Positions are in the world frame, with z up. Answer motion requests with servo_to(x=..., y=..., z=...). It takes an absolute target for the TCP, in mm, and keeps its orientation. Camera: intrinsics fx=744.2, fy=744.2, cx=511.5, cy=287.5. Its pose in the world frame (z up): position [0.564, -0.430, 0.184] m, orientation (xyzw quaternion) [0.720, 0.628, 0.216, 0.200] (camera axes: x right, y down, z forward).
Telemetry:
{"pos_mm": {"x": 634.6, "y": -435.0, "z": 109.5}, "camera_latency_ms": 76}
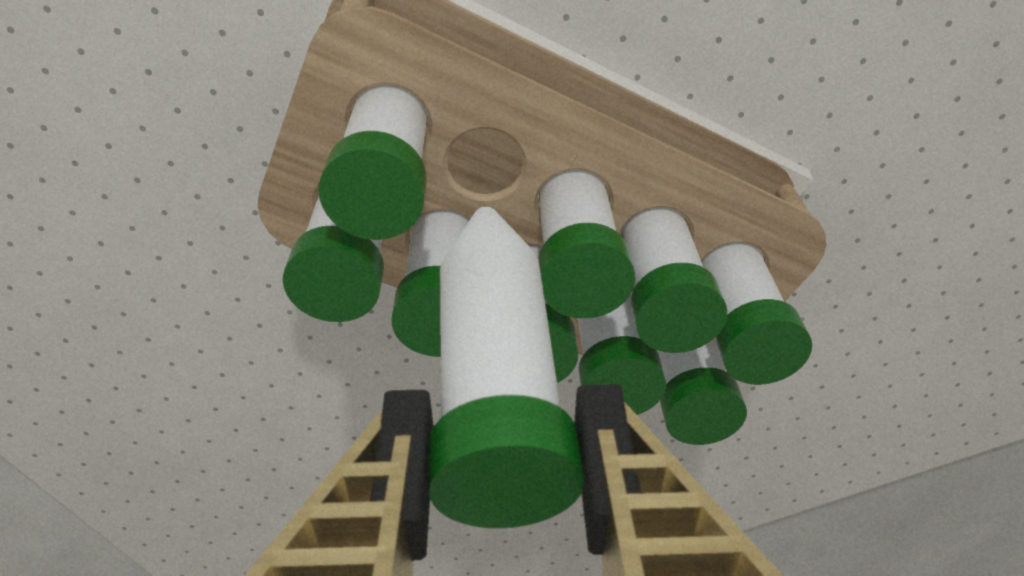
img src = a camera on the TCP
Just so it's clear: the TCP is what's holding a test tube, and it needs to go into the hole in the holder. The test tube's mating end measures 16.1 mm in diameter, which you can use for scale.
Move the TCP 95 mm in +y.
servo_to(x=634.6, y=-340.0, z=109.5)
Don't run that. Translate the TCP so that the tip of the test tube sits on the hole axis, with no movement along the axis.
servo_to(x=645.3, y=-436.6, z=108.8)
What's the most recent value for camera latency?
76 ms
